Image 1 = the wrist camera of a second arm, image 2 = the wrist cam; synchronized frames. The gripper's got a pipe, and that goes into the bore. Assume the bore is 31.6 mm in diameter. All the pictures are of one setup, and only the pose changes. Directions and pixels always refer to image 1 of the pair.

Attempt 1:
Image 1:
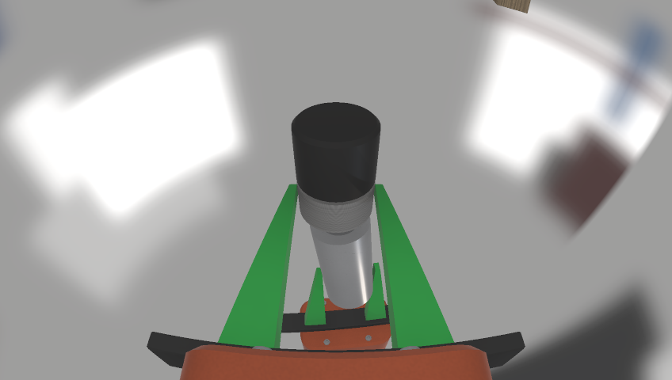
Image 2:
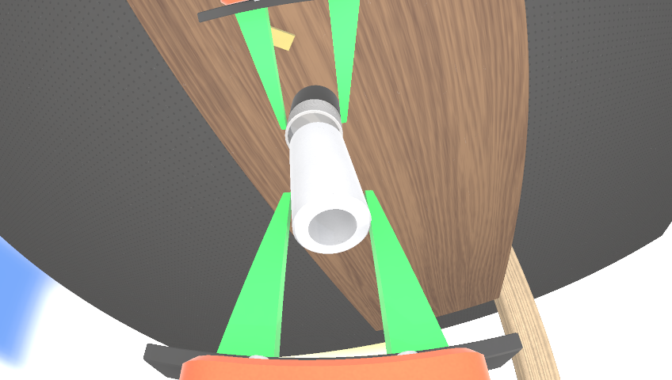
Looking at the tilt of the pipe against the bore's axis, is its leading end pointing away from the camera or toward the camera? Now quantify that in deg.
away, 2°
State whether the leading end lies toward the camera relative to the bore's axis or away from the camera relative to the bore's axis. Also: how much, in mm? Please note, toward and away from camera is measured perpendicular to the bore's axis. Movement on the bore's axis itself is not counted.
away, 0.5 mm
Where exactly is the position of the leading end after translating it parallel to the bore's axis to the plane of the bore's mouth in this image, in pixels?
[340, 204]

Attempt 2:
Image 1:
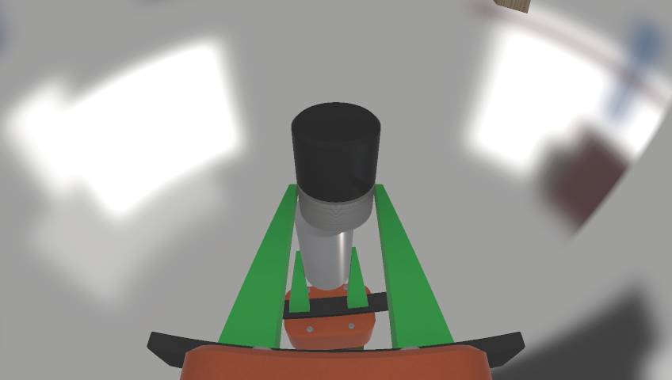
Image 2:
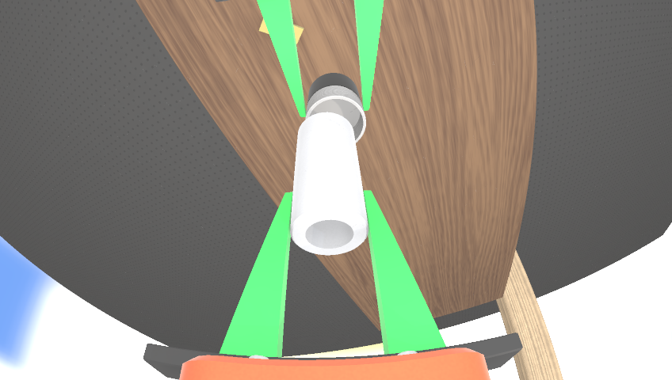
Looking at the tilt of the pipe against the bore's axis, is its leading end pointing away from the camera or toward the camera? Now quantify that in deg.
toward, 7°
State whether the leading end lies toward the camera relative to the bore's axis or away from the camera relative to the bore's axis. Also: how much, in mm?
away, 3.3 mm
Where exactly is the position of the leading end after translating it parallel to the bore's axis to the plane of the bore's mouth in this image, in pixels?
[323, 200]

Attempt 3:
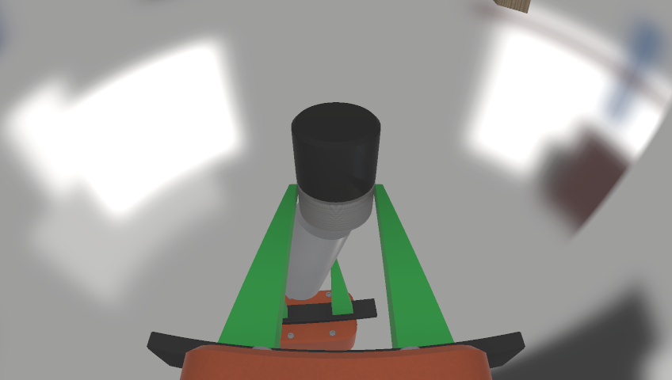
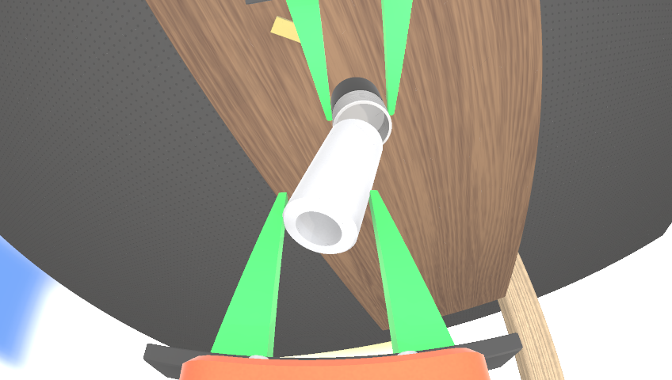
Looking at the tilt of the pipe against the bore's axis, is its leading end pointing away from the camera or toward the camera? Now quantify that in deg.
0°
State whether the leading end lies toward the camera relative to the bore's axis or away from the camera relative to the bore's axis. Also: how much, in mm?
away, 3.7 mm
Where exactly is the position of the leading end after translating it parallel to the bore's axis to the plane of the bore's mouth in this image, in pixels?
[324, 200]

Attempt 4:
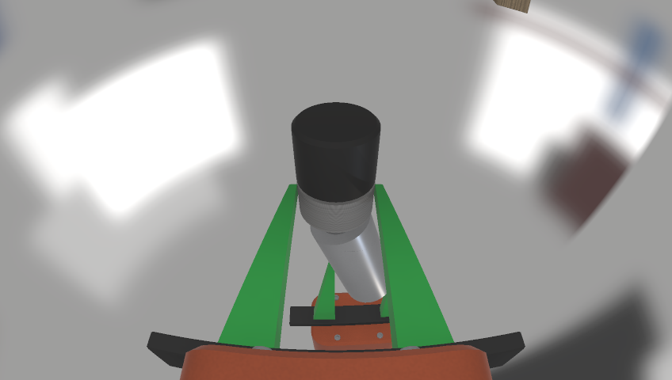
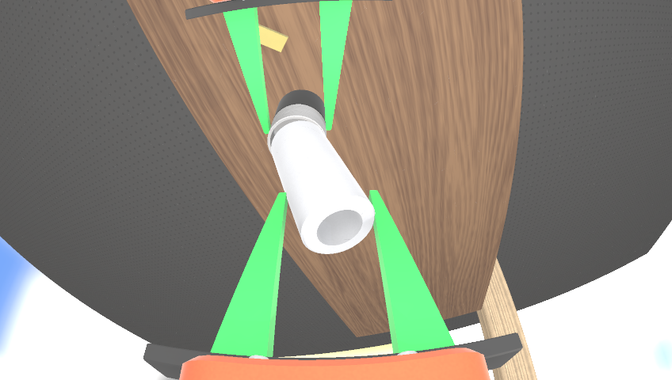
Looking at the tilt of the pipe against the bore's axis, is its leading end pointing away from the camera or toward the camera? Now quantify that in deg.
toward, 2°
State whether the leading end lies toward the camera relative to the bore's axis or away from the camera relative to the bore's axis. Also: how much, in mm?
toward, 2.1 mm
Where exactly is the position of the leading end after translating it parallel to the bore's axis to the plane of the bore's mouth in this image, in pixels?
[339, 208]
